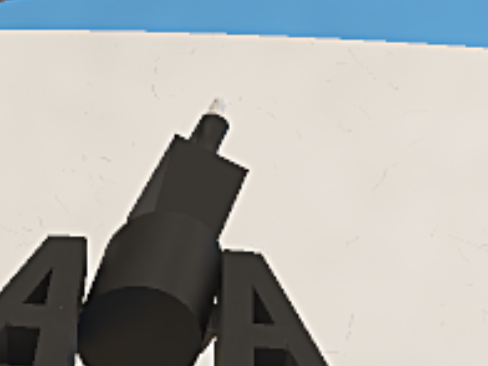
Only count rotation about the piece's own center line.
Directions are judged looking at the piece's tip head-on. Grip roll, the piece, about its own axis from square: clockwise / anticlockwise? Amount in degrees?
anticlockwise, 20°
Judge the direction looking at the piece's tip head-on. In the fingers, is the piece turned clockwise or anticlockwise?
anticlockwise
